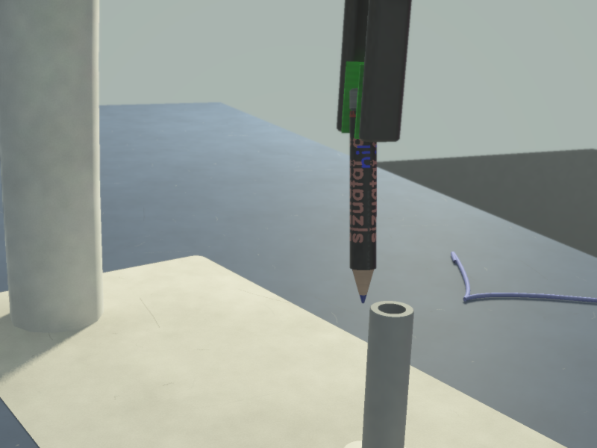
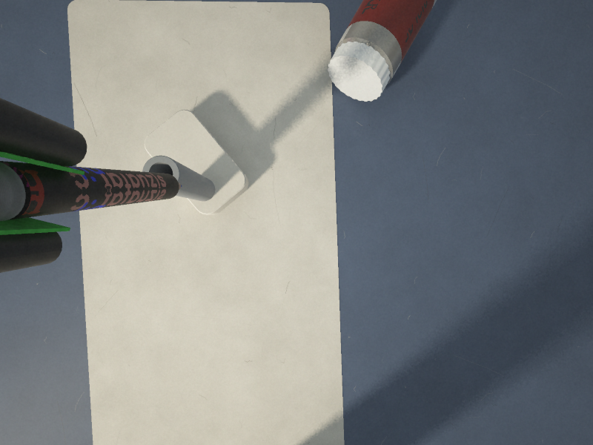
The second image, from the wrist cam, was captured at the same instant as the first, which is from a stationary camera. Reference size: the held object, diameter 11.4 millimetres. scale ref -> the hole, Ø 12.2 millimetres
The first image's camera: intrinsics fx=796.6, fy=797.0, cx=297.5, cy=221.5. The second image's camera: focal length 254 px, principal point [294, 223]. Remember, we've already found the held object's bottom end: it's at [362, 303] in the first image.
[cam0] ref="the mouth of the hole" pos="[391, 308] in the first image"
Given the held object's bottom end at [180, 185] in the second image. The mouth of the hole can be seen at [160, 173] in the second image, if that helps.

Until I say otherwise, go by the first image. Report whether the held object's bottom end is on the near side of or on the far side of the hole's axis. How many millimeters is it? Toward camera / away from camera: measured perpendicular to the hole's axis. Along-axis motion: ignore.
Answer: near side, 2.4 mm

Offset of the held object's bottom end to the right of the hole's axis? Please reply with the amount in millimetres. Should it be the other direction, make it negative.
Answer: -12.5

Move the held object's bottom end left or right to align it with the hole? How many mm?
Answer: right, 12.5 mm

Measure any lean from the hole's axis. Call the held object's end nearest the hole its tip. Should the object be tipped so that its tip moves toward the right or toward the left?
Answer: Its tip should move toward the left.

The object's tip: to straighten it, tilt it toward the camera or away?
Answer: Away, by 8°.

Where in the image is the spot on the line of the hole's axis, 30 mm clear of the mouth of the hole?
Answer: [396, 242]

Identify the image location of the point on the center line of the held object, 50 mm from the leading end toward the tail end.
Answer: [363, 187]

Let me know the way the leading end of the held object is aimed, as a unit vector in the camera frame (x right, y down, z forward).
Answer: [0.01, 0.99, 0.14]

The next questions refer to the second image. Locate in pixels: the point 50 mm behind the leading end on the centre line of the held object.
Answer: [113, 187]

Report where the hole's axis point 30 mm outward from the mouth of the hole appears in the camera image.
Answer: [126, 160]

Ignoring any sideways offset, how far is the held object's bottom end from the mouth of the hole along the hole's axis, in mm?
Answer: 2.6 mm

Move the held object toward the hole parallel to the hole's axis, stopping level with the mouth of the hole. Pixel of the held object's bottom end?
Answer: [182, 186]

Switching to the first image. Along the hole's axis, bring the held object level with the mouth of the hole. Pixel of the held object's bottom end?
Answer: [362, 308]
